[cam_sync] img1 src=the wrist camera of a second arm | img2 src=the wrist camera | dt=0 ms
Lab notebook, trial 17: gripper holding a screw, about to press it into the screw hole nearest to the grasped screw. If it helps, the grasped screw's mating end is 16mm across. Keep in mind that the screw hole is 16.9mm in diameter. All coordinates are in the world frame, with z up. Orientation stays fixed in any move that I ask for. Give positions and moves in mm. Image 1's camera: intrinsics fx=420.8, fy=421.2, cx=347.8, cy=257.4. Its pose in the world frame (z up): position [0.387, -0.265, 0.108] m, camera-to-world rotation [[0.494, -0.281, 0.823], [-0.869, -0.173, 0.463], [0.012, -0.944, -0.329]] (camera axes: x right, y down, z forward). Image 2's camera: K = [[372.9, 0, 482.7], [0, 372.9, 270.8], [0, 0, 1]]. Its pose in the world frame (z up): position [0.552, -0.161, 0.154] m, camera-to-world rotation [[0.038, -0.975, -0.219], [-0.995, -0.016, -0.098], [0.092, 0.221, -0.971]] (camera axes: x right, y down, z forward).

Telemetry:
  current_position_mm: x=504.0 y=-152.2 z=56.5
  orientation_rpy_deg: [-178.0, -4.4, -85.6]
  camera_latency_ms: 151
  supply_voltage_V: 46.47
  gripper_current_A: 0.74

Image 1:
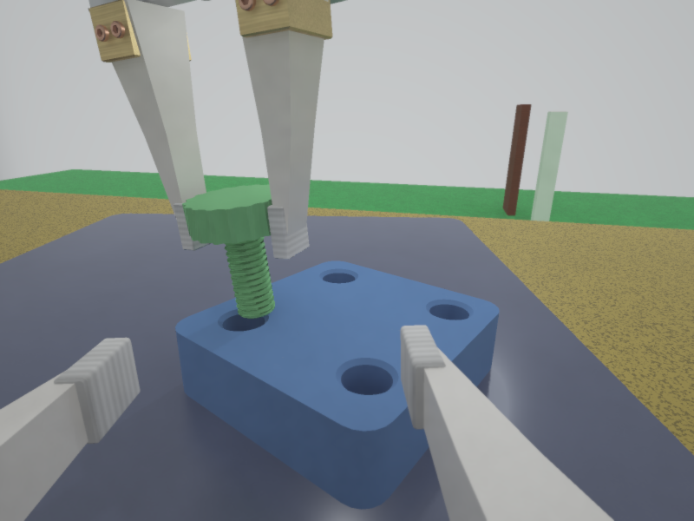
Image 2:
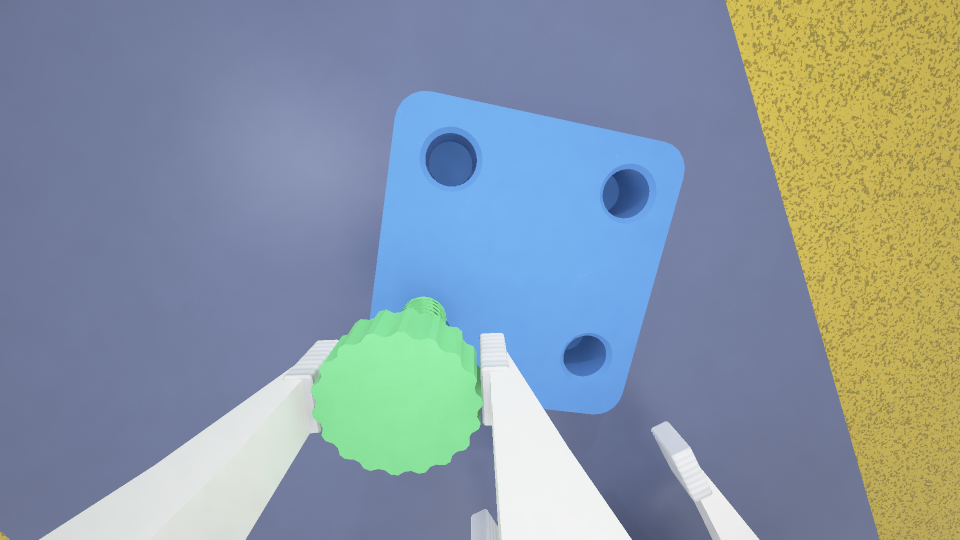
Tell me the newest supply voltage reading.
46.47 V
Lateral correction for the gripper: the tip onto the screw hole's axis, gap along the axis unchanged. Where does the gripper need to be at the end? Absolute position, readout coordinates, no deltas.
x=496.1 y=-152.0 z=56.5
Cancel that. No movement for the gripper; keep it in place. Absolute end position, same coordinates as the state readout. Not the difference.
x=504.0 y=-152.2 z=56.5
